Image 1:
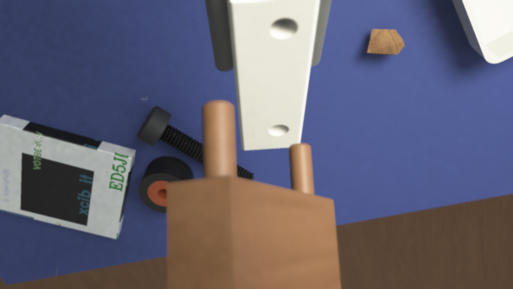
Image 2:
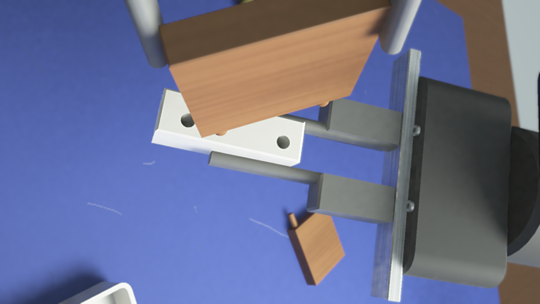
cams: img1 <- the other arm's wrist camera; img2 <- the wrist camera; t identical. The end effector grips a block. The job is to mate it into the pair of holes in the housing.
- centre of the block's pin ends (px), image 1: x=266, y=128
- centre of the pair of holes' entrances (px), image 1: x=281, y=87
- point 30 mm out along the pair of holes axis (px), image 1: x=294, y=207
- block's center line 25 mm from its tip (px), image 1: x=273, y=256
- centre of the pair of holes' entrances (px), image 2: x=237, y=131
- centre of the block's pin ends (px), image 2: x=271, y=114
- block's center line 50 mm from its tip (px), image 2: x=274, y=52
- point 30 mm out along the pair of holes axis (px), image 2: x=258, y=111
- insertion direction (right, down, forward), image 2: [-0.30, 0.17, 0.94]
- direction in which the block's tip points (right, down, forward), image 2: [-0.01, 0.25, 0.97]
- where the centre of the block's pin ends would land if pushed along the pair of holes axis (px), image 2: x=259, y=124
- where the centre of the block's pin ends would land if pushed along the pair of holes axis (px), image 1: x=260, y=65
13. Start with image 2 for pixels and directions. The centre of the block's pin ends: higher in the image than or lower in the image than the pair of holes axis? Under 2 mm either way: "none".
higher
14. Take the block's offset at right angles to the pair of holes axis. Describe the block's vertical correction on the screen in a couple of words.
Move it down
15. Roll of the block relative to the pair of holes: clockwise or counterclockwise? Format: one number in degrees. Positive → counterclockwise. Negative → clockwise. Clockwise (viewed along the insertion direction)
25
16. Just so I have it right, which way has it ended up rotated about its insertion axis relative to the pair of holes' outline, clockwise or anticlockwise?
Anticlockwise
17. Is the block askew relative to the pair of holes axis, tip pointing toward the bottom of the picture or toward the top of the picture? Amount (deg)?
down, 4°
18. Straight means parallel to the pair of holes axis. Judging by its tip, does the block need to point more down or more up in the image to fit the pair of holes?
up
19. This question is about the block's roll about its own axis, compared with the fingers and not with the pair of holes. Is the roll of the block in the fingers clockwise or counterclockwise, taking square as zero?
counterclockwise
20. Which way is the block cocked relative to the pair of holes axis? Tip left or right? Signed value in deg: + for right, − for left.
17
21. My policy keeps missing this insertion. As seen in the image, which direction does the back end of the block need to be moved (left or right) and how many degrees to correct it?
Right, 17 degrees
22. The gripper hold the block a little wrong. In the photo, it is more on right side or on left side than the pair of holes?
Right side
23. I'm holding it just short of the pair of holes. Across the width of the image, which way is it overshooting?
To the right.
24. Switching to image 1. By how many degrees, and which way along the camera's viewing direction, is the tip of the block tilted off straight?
17° toward the camera
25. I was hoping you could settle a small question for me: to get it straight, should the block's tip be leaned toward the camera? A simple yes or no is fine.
No
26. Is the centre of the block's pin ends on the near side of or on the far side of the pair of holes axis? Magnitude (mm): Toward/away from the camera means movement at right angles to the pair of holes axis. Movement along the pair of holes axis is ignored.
near side, 8.7 mm
